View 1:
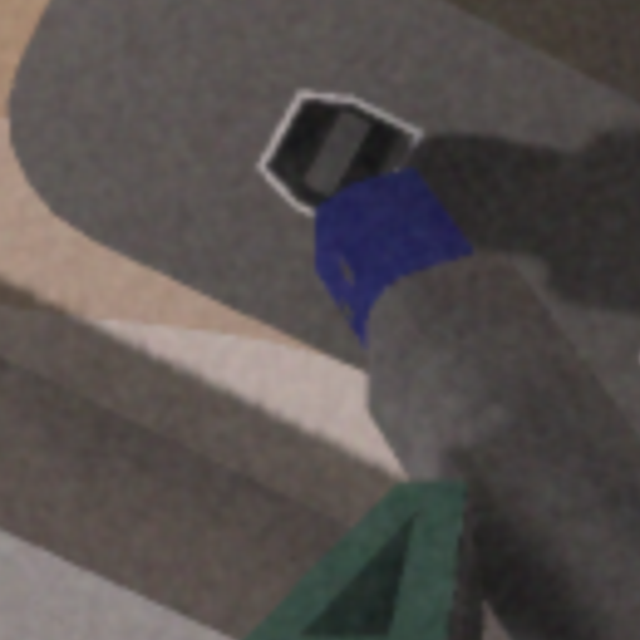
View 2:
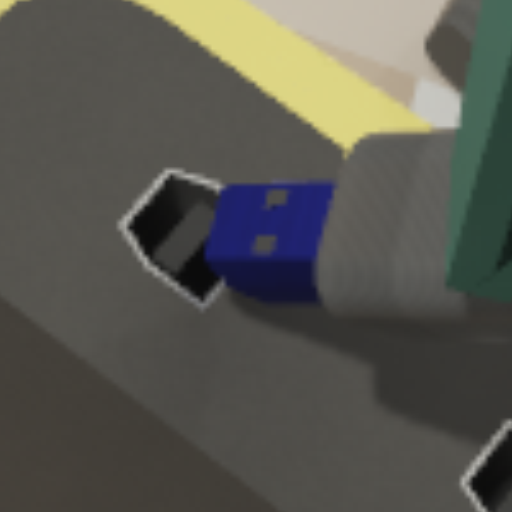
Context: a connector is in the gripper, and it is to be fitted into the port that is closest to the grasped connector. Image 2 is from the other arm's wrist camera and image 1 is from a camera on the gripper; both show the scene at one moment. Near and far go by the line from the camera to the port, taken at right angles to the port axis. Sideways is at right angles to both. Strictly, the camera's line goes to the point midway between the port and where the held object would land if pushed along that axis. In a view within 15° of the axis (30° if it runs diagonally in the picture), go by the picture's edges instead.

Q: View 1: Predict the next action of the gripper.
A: Swing the connector's rear end 33° to the left and 9° toward the viewer, pivoting on its tip. Turn it 30° clockwise, as seen from its rear end. Shift the connector 3.0 mm to the left and 1.7 mm toward the viewer. Then guide it straight in.
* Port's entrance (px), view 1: (335, 158)
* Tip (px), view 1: (362, 222)
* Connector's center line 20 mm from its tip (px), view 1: (493, 417)
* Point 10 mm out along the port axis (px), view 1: (316, 219)
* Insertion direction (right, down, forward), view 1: [0.00, -0.40, 0.92]
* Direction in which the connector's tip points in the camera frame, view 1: [-0.49, -0.59, 0.65]
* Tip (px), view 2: (244, 238)
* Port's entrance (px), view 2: (191, 232)
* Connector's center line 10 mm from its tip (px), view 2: (352, 236)
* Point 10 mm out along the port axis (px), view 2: (239, 172)
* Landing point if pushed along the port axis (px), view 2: (219, 267)
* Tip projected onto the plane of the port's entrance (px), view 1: (370, 191)

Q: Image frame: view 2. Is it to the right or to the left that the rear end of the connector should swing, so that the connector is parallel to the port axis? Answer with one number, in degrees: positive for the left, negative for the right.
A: 34
